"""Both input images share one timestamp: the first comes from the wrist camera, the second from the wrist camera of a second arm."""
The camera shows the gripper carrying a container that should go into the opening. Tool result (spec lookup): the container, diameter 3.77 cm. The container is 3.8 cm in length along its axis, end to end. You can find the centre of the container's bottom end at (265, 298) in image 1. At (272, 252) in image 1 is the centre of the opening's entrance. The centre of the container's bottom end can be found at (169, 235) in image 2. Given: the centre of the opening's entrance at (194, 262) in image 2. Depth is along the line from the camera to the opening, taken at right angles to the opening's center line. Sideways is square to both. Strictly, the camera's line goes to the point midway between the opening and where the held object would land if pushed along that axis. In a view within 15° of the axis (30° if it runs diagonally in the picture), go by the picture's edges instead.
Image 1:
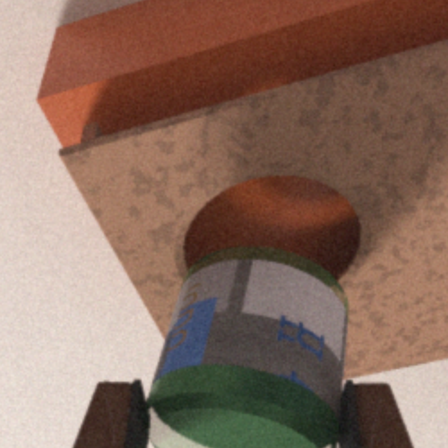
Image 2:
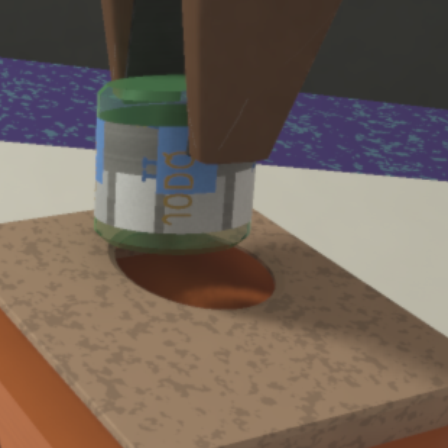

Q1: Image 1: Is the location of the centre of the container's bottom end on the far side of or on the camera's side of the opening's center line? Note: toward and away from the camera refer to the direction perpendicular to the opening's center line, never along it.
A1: Far side

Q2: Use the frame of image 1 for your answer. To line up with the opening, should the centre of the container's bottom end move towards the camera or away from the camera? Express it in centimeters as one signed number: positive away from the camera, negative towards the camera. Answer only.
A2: -0.7

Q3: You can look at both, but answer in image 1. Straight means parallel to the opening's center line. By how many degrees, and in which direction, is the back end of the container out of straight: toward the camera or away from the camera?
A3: 2°, away from the camera

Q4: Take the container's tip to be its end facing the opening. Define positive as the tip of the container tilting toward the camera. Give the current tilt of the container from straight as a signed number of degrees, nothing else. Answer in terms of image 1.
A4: 2

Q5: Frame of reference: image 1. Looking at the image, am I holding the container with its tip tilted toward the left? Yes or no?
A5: No

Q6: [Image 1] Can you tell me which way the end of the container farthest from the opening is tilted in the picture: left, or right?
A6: Left
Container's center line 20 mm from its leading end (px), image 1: (250, 372)
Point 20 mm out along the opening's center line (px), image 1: (284, 320)
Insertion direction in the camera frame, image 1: [-0.07, -0.76, 0.65]
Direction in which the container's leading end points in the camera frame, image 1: [0.18, -0.79, 0.58]
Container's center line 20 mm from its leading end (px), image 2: (174, 157)
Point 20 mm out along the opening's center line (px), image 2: (214, 192)
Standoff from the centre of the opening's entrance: 0.7 cm
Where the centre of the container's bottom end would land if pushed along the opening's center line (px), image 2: (163, 259)
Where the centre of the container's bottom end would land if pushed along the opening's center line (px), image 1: (262, 276)

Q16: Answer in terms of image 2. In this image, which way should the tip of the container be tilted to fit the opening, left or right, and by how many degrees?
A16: Left, 11 degrees

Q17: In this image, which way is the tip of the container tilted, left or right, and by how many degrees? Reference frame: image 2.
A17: Right, 11 degrees
